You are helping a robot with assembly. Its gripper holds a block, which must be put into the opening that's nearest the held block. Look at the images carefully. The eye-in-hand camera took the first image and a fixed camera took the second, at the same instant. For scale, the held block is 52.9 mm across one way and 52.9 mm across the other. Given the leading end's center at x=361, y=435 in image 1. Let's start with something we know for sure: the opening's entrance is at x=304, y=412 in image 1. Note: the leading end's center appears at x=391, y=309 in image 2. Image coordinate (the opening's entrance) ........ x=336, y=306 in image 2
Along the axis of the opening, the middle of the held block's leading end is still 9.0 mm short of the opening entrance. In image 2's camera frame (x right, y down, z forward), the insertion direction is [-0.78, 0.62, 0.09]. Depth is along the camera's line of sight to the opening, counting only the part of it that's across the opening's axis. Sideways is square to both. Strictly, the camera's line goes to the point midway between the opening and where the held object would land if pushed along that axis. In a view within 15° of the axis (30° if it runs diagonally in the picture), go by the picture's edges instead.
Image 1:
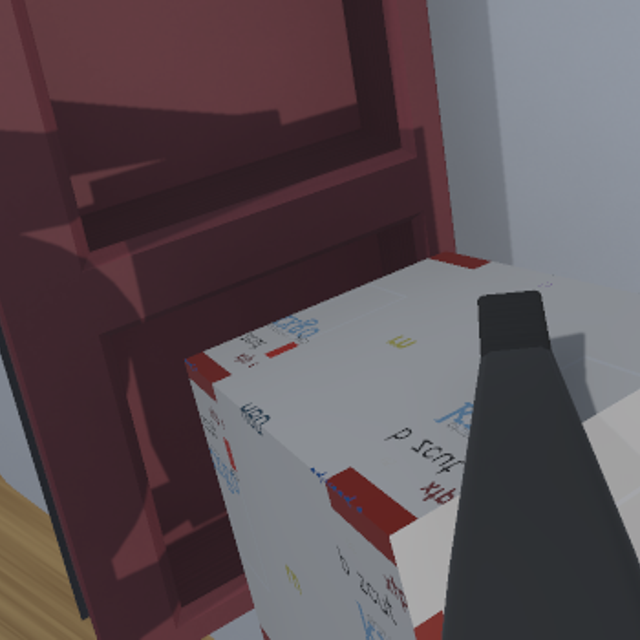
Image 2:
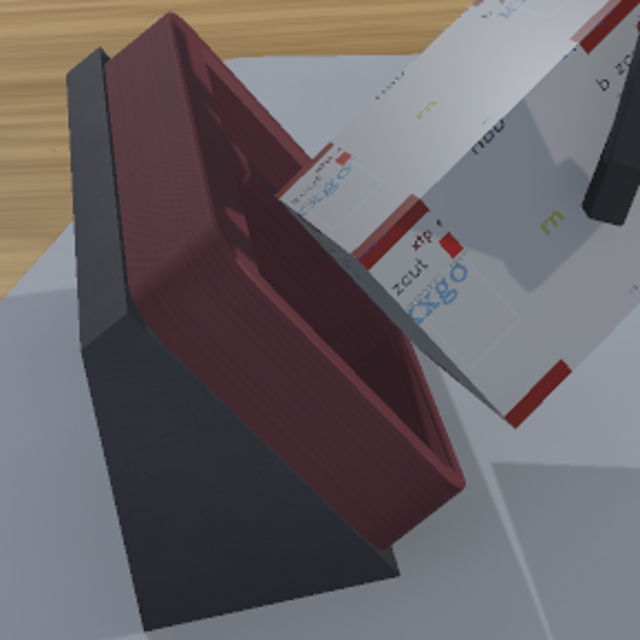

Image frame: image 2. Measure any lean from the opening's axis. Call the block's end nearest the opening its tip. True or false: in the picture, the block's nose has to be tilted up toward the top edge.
True

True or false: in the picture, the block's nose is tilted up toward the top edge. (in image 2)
False

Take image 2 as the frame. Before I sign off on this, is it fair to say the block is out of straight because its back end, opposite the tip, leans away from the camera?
Yes

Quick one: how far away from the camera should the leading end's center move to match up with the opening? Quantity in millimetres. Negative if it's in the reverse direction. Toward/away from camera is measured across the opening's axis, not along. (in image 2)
-0.1

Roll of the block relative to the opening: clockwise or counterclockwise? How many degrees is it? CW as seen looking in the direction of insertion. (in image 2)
0°

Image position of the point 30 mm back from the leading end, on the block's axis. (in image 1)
x=442, y=490

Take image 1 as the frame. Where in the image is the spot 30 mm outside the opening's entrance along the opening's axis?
x=382, y=502

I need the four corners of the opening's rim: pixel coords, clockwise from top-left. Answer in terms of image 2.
x=234, y=161, x=394, y=331, x=444, y=461, x=264, y=276

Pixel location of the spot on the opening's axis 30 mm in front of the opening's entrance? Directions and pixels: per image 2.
x=446, y=219

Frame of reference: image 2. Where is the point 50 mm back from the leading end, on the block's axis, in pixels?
x=556, y=146

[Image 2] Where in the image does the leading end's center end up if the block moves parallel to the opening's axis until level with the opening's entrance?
x=358, y=334

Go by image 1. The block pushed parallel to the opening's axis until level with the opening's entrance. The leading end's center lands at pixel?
x=339, y=411

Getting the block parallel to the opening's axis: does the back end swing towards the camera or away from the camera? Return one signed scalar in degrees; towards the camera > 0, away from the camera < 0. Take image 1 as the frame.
-13

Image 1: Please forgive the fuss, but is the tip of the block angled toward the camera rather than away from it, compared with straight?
No
